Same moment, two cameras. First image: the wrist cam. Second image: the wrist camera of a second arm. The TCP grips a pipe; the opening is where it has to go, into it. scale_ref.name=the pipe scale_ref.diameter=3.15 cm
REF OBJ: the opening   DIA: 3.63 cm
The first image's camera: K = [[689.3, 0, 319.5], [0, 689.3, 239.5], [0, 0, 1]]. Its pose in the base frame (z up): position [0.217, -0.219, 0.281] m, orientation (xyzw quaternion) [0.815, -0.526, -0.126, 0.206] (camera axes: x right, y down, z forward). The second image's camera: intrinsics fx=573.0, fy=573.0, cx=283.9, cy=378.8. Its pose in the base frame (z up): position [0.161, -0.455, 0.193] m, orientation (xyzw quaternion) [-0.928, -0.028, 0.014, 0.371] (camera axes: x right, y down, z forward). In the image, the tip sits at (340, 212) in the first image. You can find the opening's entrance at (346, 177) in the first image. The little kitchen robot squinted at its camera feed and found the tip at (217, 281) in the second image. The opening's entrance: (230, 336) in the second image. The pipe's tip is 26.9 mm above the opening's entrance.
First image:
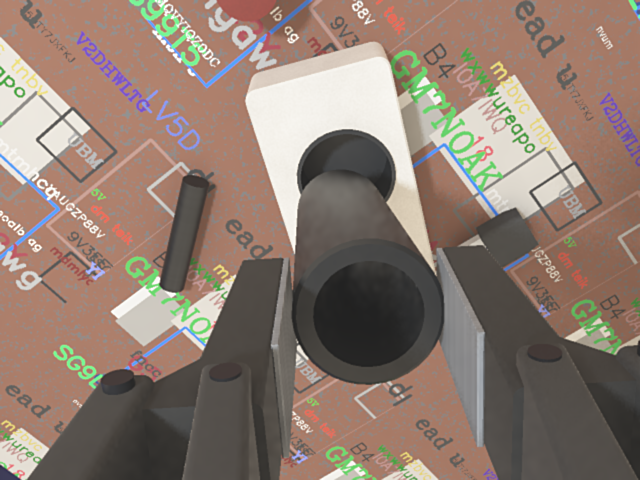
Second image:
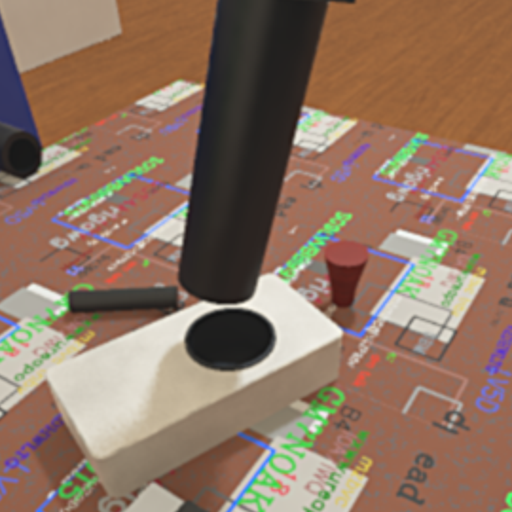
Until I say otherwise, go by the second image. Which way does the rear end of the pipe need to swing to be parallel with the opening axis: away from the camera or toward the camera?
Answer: toward
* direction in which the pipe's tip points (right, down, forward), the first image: [-0.02, -0.22, 0.97]
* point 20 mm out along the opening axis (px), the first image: (348, 198)
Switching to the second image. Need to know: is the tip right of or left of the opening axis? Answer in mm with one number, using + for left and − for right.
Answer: 3
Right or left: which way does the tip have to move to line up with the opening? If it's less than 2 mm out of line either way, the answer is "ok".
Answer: right
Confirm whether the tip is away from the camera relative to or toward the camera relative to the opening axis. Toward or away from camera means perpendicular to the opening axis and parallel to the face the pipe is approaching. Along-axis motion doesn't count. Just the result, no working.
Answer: away
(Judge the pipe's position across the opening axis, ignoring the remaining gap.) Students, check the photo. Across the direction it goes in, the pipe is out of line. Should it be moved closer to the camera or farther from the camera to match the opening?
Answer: Closer
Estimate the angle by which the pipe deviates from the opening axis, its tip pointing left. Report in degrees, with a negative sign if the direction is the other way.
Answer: 15
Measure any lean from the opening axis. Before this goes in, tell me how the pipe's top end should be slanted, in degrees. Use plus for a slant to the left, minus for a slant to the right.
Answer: +15°
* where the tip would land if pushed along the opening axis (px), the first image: (337, 183)
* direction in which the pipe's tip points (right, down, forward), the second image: [-0.24, 0.73, 0.64]
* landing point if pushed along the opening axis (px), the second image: (222, 332)
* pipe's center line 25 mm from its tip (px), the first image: (344, 226)
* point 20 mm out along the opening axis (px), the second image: (226, 299)
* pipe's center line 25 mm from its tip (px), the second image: (228, 225)
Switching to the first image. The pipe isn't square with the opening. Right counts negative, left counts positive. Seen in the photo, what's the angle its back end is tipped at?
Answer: -2°
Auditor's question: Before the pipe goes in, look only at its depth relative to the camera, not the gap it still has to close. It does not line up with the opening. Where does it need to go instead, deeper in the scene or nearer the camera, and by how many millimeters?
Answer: Nearer the camera, 2 mm
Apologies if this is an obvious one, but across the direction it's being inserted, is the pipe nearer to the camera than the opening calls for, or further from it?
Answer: further
